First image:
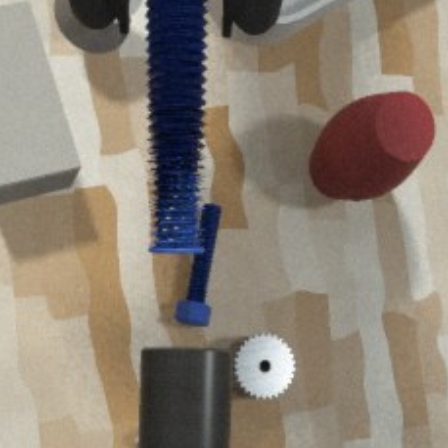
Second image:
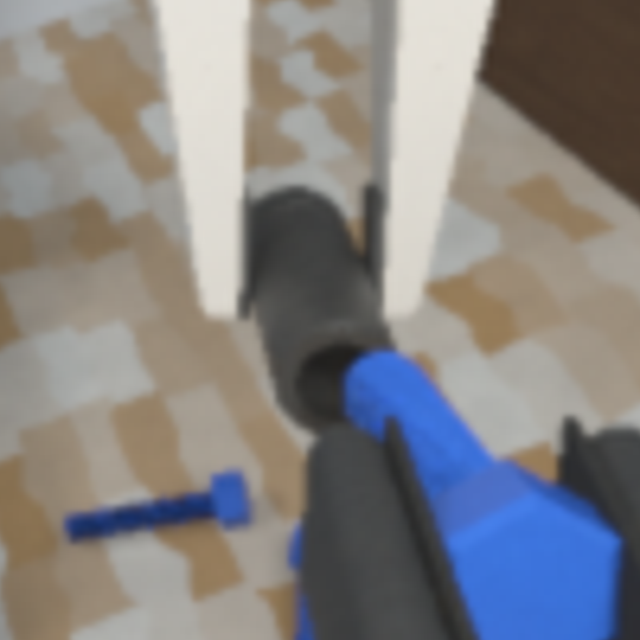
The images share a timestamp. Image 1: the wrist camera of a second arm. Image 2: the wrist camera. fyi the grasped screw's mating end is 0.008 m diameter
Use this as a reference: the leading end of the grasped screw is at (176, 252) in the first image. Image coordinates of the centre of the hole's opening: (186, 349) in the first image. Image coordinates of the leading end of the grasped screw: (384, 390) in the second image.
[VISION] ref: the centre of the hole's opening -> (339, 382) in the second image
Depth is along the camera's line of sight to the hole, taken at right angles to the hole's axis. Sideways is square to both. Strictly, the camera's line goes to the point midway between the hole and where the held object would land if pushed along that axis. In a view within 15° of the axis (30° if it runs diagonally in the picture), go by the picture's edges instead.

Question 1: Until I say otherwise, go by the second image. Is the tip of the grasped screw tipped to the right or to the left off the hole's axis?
Left
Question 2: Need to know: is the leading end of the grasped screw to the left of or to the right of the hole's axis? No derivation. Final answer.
Right
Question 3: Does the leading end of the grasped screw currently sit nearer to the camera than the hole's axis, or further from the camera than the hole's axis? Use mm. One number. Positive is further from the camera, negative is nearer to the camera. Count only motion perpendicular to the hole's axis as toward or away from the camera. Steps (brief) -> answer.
The second image: tip at (384, 390), hole at (339, 382)
The first image: tip at (176, 252), hole at (186, 349)
Let g be the gap along the axis, d the offset away from the second image's camera, and s the offset to the right in the second image
s ≈ 3.9 mm
In the second image it looks 1.9 mm out along the axis: 0.52 g + 0.85 d - 0.02 s = 1.9
In the first image it looks 13.0 mm out along the axis: 1.0 g - 0.04 d + 0.02 s = 13.0
Solving: g = 12.7 mm, d = -5.4 mm
Final answer: -5.4
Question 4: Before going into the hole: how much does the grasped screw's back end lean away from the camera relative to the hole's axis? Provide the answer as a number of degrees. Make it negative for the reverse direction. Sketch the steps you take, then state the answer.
If it were straight, the grasped screw would be seen about 32° from end-on
It's seen about 21° from end-on
Its back end leans 32 - 21 = 11° nearer to the camera, so its tip points further from the camera
Final answer: -11
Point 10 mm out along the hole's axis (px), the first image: (188, 279)
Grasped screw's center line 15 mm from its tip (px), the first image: (176, 133)
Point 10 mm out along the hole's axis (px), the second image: (356, 435)
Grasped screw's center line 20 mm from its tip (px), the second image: (437, 462)
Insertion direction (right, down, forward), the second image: [0.00, -0.34, 0.94]
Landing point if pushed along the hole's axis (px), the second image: (361, 325)
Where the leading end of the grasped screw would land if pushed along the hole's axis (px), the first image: (173, 346)
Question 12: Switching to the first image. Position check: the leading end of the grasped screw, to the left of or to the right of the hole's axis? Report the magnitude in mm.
Left, 1.9 mm
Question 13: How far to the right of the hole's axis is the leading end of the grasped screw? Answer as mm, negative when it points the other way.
-1.9
